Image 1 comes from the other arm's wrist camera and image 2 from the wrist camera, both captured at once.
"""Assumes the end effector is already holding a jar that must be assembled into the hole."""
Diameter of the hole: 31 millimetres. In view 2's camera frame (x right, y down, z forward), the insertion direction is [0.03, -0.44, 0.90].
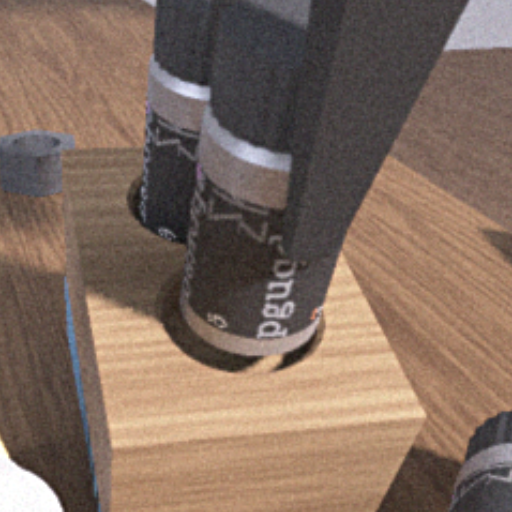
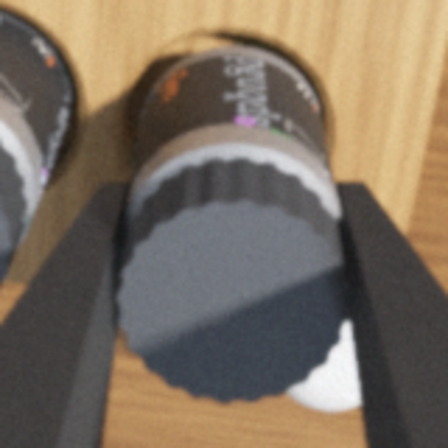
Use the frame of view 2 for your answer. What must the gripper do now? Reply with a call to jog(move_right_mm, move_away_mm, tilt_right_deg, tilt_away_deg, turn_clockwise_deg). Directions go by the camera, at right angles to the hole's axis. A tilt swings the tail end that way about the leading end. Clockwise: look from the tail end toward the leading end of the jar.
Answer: jog(-1.0, 1.1, 0, 0, 0)

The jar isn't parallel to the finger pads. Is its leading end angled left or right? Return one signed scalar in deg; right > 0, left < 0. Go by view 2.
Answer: 0
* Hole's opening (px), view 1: [239, 312]
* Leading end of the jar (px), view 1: [247, 313]
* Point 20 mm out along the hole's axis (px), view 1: [257, 226]
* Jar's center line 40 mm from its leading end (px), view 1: [289, 120]
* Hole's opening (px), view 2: [224, 135]
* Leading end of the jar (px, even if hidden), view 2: [230, 128]
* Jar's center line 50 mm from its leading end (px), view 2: [233, 290]
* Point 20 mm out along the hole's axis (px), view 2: [223, 190]
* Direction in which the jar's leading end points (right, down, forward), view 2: [0.02, -0.43, 0.90]
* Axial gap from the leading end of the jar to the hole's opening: 0.2 mm
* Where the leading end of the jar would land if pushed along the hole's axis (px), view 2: [230, 128]
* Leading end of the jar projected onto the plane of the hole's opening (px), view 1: [247, 314]

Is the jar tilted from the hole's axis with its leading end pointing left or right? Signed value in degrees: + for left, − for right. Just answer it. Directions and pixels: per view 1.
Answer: 0

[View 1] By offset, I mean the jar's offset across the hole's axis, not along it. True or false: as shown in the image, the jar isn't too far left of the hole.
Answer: True
